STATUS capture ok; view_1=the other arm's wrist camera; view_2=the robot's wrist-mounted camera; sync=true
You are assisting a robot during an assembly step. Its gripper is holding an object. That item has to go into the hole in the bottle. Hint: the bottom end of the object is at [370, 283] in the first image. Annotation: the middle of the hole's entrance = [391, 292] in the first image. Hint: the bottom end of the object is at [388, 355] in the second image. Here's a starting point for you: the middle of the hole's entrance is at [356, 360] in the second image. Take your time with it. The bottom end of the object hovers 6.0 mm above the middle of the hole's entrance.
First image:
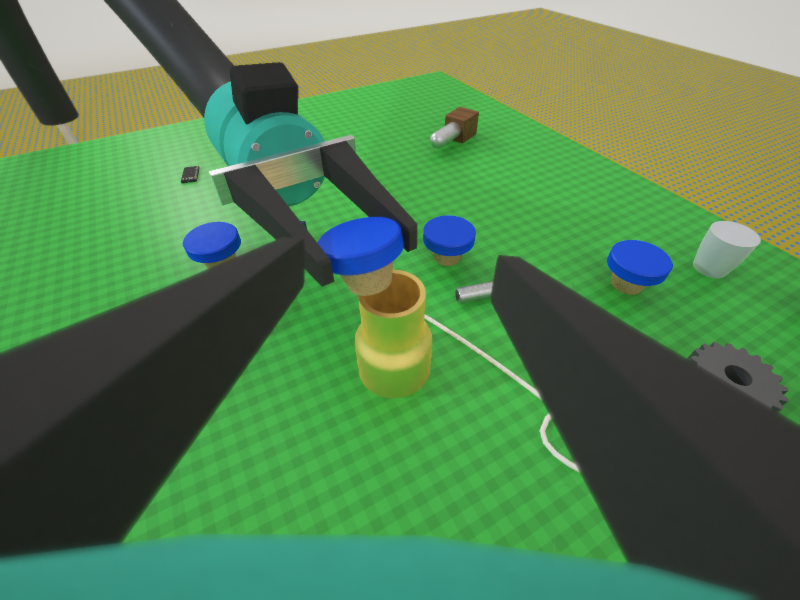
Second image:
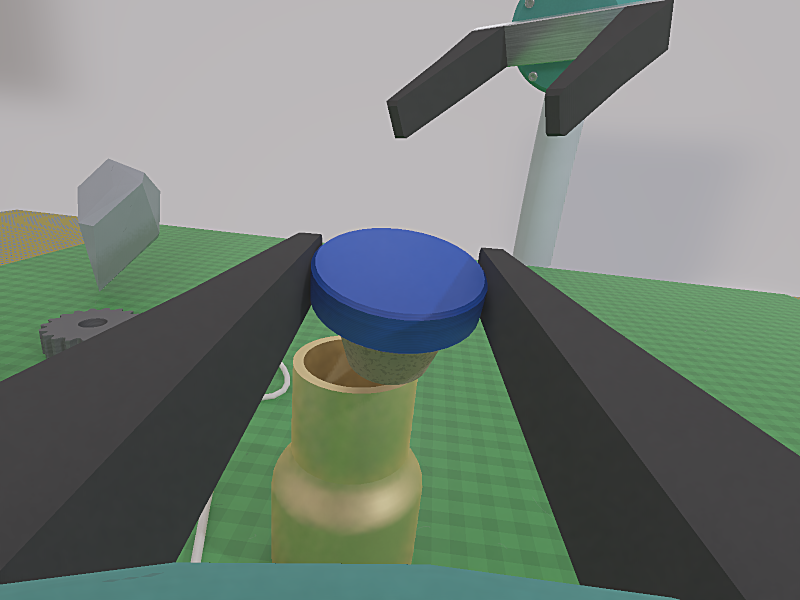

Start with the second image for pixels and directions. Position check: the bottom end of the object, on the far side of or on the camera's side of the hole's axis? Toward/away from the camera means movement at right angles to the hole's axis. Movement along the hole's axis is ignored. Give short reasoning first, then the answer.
The second image: bottom at [388, 355], hole at [356, 360]
The first image: bottom at [370, 283], hole at [391, 292]
Let g be the gap along the axis, d the offset away from the second image's camera, and s the offset to the right in the second image
s ≈ 8.8 mm
In the second image it looks 1.9 mm out along the axis: 0.89 g + 0.45 d - 0.02 s = 1.9
In the first image it looks 5.3 mm out along the axis: 0.7 g - 0.6 d - 0.38 s = 5.3
Solving: g = 6.0 mm, d = -7.3 mm
=> camera's side
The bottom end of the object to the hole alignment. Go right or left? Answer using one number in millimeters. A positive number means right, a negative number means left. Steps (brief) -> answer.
Bottom at [388, 355], hole at [356, 360]
Gap along the axis ≈ 6.0 mm
Pushed straight in, it lands at [386, 374]
Its miss has a component of 30.3 px right
Scale that way ≈ 3.45 px/mm
Offset = 30.3 / 3.45 = 8.8 mm
=> -8.8
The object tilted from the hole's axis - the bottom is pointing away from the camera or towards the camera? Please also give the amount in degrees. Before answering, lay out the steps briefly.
If it were straight, the object would be seen about 64° from end-on
It's seen about 49° from end-on
Its back end leans 64 - 49 = 15° towards the camera, so its bottom points away from the camera
=> 15° away
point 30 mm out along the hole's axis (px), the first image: [390, 249]
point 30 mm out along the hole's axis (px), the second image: [363, 262]
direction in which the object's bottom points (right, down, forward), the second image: [-0.12, 0.83, 0.55]
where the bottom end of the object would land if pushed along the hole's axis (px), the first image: [371, 291]
